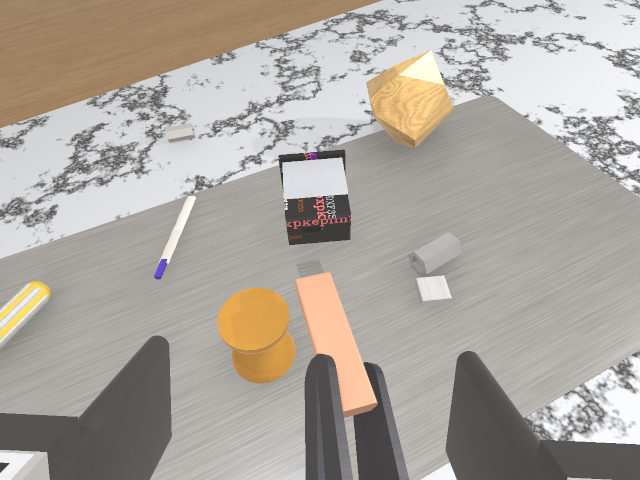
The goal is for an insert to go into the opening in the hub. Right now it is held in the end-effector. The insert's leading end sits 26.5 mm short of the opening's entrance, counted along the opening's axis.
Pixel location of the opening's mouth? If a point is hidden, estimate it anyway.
(311, 230)
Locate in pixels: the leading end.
(307, 263)
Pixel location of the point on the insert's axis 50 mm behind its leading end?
(332, 340)
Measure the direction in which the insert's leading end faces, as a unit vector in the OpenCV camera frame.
[-0.26, -0.72, 0.64]
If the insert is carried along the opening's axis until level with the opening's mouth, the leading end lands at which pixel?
(304, 228)
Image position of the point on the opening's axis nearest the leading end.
(314, 264)
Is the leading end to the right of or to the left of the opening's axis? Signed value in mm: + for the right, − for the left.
-3.9
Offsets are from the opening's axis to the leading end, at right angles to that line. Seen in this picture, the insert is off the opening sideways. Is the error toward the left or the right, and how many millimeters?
Toward the left, 3.9 mm
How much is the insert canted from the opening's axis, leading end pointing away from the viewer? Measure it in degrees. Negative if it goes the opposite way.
+0.2
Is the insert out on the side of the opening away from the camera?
No
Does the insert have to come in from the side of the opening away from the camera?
No
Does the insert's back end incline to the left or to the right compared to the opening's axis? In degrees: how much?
right, 10.9°
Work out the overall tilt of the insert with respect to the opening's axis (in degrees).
10.9°
